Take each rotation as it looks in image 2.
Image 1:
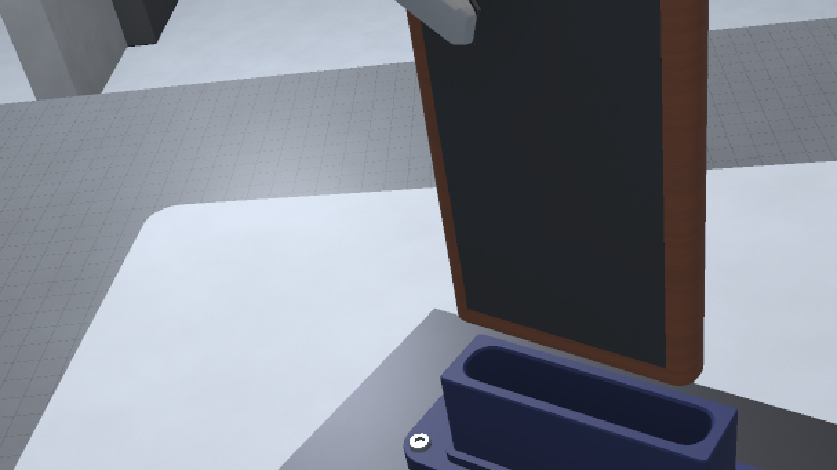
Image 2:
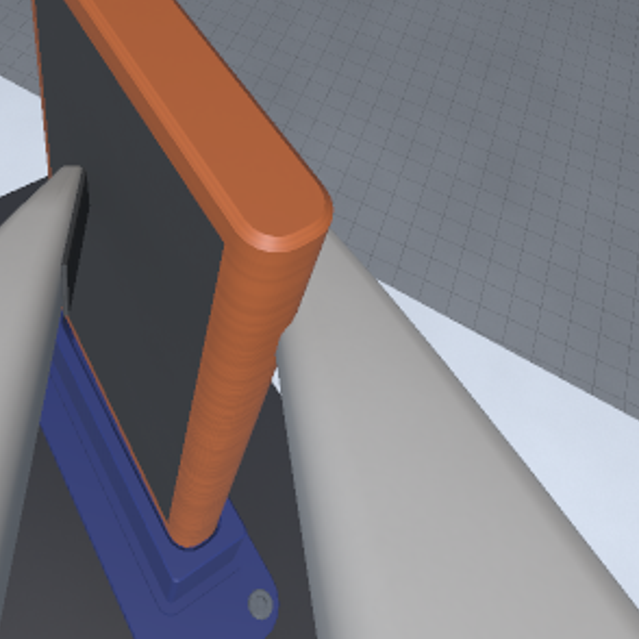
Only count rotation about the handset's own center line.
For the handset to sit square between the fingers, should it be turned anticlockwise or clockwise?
Clockwise
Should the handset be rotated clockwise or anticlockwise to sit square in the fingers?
Clockwise
